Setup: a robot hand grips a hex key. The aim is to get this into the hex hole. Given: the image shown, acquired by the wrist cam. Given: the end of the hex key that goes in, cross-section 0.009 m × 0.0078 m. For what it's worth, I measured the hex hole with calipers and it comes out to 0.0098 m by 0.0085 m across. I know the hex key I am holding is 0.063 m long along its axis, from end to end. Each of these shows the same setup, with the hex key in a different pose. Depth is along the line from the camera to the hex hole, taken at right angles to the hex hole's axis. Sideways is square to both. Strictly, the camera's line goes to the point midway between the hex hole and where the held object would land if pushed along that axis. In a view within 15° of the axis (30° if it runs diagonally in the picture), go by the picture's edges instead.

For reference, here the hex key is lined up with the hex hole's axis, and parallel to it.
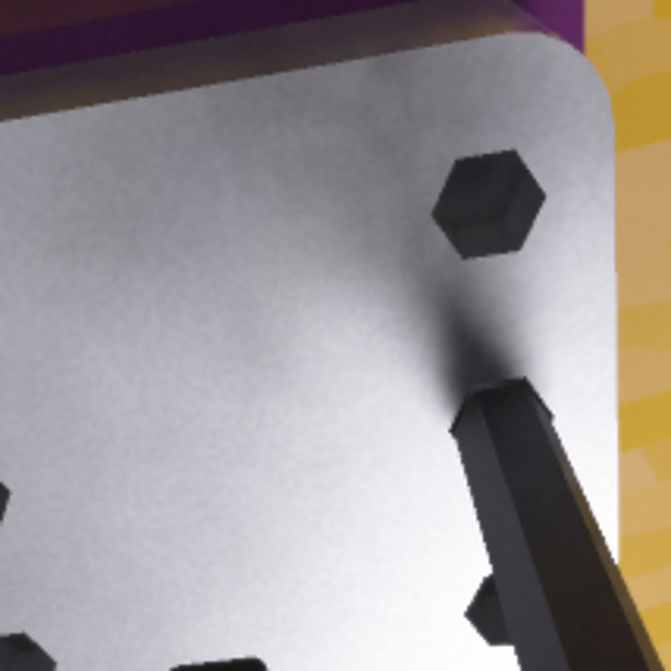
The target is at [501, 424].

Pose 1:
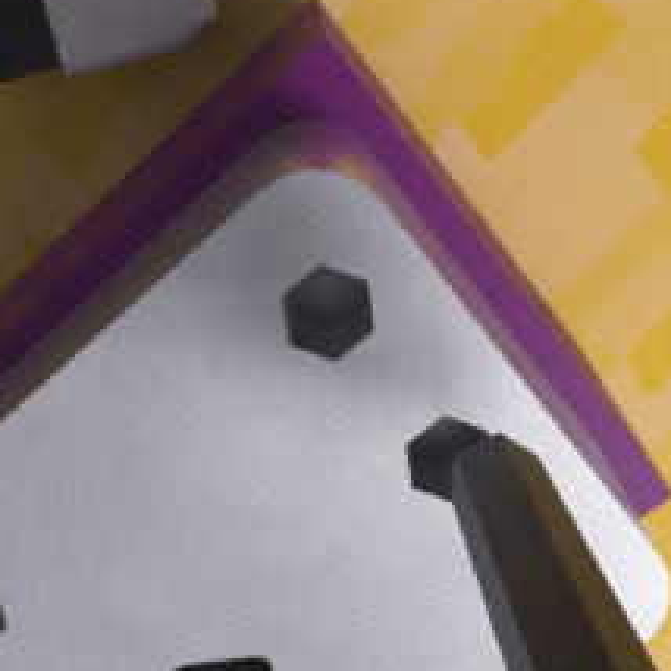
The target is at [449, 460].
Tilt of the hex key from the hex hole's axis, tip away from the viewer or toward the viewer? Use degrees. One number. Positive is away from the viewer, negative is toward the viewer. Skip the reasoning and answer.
+4

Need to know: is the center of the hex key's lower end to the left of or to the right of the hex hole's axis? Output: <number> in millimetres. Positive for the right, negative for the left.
+3.6

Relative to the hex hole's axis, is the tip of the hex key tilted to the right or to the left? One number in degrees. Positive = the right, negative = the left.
-1

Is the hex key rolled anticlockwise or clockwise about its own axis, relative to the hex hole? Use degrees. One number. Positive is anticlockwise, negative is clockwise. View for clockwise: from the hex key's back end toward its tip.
-11

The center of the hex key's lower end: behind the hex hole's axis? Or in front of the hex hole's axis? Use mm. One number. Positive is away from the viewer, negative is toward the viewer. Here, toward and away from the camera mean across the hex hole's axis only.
-1.7

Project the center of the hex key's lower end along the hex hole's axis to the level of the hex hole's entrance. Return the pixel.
[478, 434]

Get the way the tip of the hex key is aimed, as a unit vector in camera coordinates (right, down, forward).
[0.06, -0.44, 0.90]

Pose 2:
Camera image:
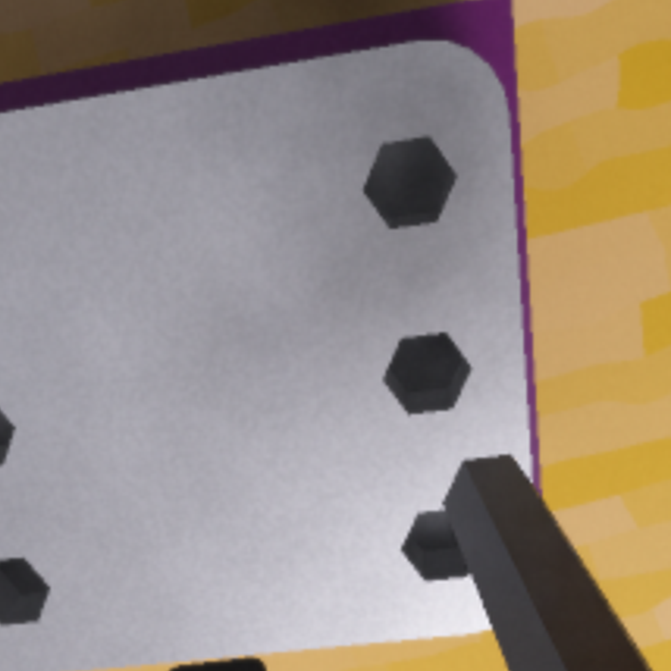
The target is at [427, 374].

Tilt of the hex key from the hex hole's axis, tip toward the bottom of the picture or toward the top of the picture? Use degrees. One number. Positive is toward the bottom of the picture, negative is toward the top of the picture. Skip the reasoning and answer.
+1

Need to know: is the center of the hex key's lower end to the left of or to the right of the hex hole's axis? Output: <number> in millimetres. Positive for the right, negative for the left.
+5.6

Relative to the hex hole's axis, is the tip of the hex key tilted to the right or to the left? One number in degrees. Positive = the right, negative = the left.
-4

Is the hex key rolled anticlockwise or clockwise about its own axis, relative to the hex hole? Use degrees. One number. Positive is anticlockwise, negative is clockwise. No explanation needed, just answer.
0

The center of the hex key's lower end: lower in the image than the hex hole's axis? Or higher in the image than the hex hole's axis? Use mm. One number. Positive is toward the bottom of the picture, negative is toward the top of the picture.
+6.5

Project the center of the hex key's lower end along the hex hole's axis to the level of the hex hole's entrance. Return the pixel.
[474, 433]

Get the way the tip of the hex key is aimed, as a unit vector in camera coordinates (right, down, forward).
[0.04, -0.40, 0.91]

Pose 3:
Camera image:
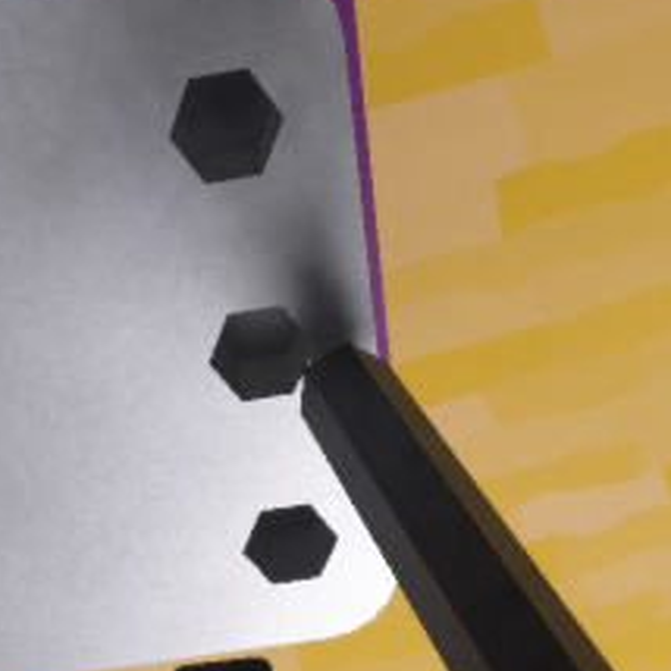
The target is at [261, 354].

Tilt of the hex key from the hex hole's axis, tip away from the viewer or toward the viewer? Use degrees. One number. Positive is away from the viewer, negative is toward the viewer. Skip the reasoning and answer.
-7

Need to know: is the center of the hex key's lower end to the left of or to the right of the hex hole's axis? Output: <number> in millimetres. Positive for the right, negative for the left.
+6.7

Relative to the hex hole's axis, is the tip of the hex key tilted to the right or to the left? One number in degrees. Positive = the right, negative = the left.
-11

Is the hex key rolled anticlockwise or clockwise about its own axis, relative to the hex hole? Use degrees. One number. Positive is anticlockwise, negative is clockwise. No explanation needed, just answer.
+19

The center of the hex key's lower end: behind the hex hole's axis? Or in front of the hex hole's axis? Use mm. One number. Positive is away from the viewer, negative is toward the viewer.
+3.1

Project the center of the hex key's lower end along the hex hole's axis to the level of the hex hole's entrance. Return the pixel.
[338, 373]

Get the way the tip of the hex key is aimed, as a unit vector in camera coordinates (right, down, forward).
[-0.21, -0.60, 0.77]

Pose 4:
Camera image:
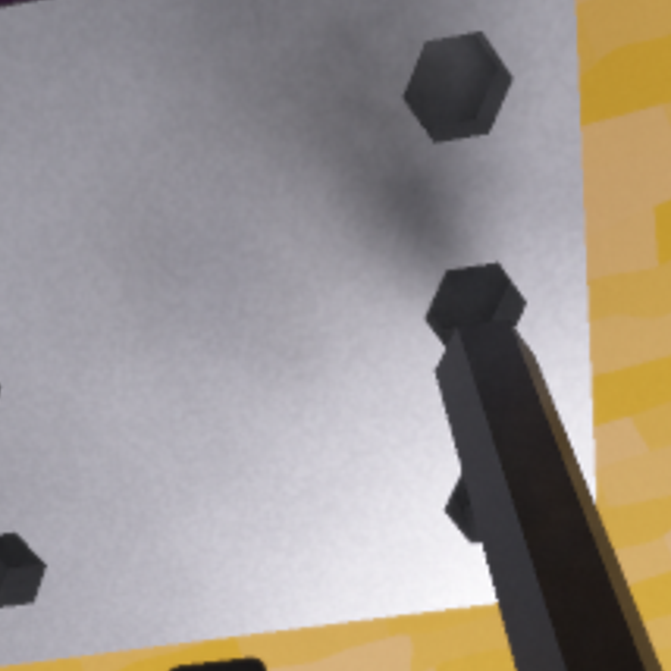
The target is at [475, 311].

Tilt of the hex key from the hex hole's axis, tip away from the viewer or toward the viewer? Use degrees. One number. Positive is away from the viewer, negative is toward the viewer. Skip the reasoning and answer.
-11

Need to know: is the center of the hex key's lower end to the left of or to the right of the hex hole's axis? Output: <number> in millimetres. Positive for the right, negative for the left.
-1.1

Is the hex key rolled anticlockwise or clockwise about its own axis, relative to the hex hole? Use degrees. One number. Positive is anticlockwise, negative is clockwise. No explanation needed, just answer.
-1

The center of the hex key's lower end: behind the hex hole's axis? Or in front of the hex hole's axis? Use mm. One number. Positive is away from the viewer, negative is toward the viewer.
+1.6

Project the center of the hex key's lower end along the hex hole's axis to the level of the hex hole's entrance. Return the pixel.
[471, 331]

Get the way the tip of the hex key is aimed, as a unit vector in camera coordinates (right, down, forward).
[0.00, -0.64, 0.77]

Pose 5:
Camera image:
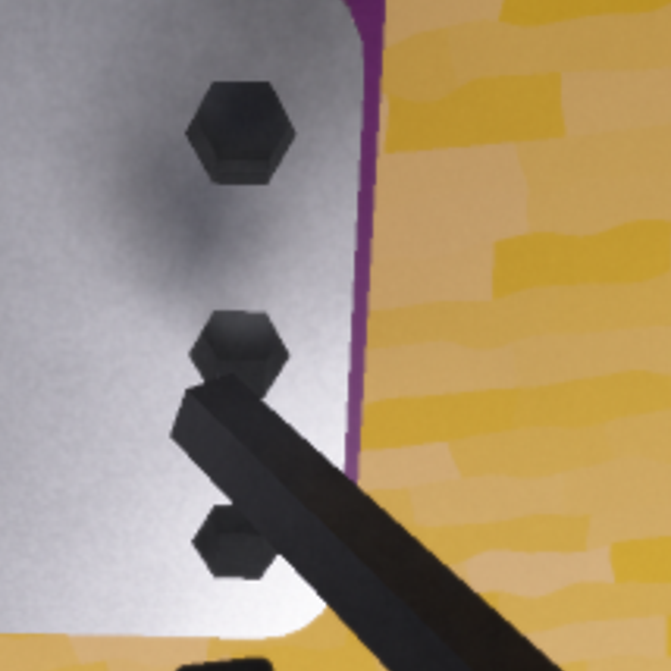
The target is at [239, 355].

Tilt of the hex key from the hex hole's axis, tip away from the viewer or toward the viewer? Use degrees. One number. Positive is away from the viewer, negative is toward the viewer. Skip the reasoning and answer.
-1

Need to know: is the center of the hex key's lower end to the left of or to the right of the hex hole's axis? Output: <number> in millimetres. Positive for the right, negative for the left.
-1.8

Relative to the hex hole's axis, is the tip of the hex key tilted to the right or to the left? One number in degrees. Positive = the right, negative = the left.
-27

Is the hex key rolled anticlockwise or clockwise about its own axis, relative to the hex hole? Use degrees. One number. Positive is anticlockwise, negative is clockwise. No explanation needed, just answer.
+9

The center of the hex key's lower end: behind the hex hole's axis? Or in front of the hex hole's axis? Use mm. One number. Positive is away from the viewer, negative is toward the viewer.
+2.2

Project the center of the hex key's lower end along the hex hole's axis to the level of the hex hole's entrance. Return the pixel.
[218, 375]

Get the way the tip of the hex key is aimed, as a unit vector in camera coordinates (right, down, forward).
[-0.40, -0.54, 0.74]

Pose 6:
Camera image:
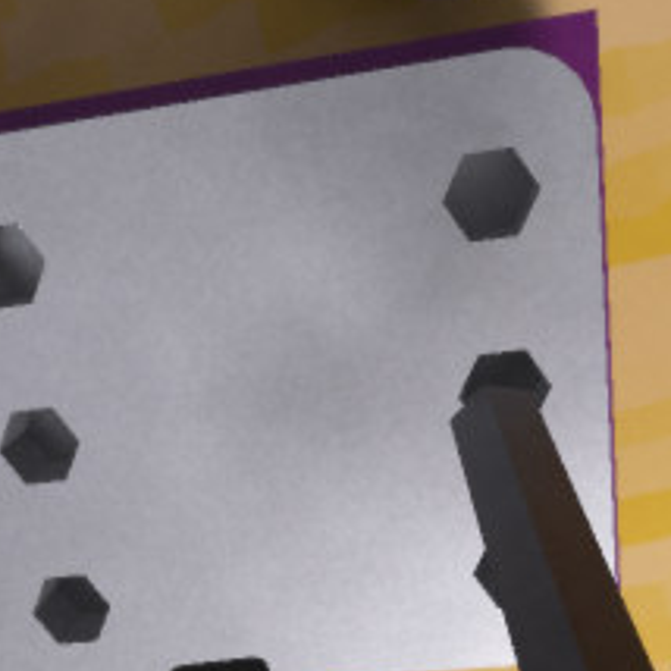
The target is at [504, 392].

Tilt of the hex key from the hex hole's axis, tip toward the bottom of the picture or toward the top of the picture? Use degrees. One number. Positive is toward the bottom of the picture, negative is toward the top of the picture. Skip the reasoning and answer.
-9

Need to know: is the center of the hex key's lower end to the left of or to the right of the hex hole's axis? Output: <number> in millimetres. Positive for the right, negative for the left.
-1.6

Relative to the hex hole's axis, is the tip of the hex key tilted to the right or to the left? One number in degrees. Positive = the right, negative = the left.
-6

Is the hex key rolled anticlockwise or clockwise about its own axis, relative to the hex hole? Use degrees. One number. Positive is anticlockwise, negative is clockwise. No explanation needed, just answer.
-18

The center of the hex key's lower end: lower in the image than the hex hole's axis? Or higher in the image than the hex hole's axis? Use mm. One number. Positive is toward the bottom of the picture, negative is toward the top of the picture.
-0.6

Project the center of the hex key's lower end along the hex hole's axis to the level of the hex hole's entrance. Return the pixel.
[490, 386]

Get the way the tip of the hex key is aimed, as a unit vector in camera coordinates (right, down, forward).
[0.05, -0.53, 0.85]

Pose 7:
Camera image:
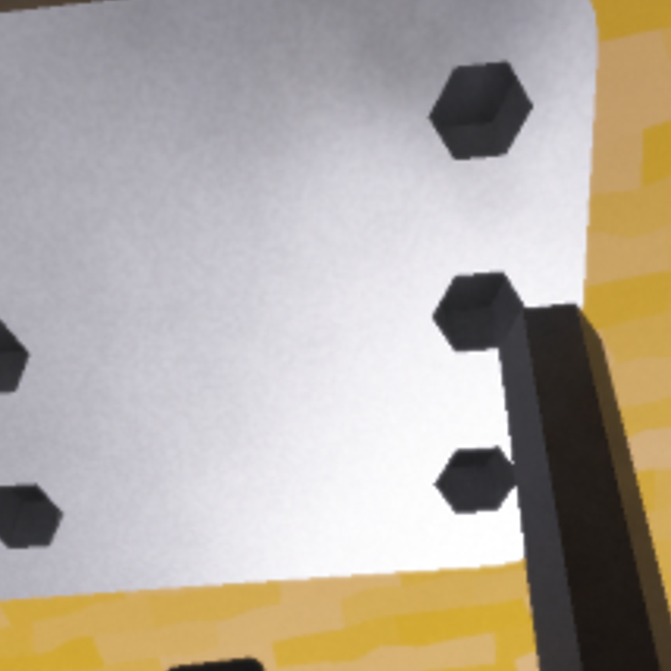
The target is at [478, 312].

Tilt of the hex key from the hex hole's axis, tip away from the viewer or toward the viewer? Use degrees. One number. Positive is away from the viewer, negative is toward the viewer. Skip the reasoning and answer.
-2

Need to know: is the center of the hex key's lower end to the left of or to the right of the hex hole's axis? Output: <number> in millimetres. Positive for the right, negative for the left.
+5.2

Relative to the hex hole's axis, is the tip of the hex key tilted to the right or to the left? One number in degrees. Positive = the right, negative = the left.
+5

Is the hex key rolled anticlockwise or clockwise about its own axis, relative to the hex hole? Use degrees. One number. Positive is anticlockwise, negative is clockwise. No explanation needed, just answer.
+3

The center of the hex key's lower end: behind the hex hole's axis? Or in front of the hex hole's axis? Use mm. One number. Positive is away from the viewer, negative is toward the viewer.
-3.8

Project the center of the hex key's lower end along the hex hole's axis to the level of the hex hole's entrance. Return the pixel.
[517, 260]

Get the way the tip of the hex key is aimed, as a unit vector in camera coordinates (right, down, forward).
[0.10, -0.66, 0.74]
